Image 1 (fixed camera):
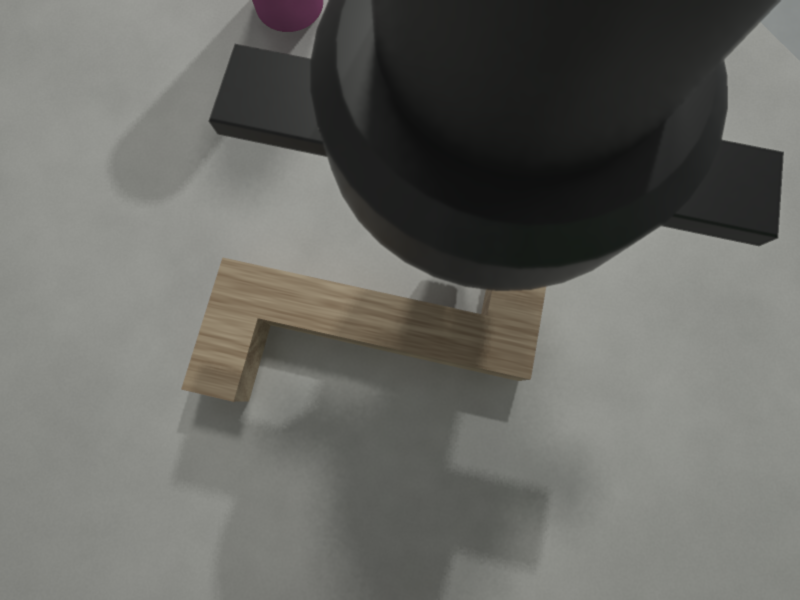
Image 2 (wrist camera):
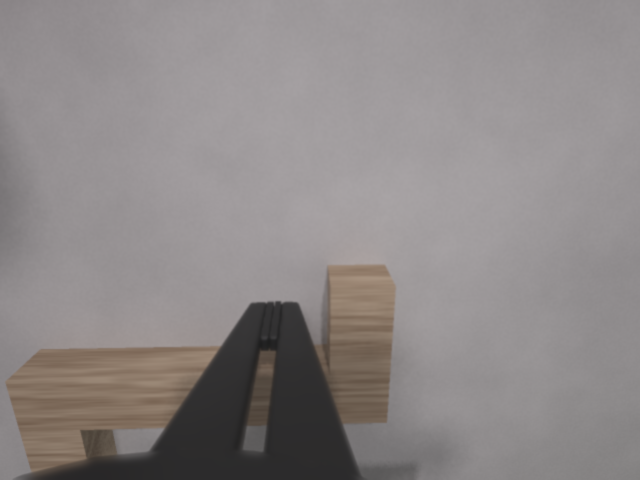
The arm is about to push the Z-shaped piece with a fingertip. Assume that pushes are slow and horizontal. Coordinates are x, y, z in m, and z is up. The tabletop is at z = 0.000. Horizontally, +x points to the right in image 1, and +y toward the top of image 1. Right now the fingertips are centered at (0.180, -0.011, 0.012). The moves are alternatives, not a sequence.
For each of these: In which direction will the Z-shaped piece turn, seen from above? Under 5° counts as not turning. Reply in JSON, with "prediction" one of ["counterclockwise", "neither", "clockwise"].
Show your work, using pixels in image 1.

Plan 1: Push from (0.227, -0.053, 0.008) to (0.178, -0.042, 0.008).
Center of mass: (373, 320)
Path: (581, 368) to (446, 338)
Looking along the push, its line passes 0.001 m left of the center of mass.
That leaves almost no lever to turn it.
Answer: {"prediction": "neither"}

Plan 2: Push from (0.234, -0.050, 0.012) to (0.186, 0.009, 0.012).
Center of mass: (373, 320)
Path: (604, 357) to (465, 203)
Looking along the push, its line passes 0.055 m right of the center of mass.
Pushing on the right turns it counterclockwise.
Answer: {"prediction": "counterclockwise"}

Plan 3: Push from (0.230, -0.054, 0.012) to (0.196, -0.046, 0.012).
Center of mass: (373, 320)
Path: (594, 368) to (496, 346)
The line of the push goes through the center of mass.
That leaves almost no lever to turn it.
Answer: {"prediction": "neither"}

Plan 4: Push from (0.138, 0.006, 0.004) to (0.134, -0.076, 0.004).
Center of mass: (373, 320)
Path: (342, 218) to (324, 433)
Looking along the push, its line passes 0.015 m right of the center of mass.
Pushing on the right turns it counterclockwise.
Answer: {"prediction": "counterclockwise"}

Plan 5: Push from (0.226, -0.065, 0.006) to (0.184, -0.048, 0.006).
Center of mass: (373, 320)
Path: (577, 399) to (461, 354)
The line of the push goes through the center of mass.
That leaves almost no lever to turn it.
Answer: {"prediction": "neither"}

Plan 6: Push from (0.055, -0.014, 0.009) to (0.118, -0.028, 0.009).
Center of mass: (373, 320)
Path: (119, 263) to (283, 300)
The line of the push goes through the center of mass.
That leaves almost no lever to turn it.
Answer: {"prediction": "neither"}
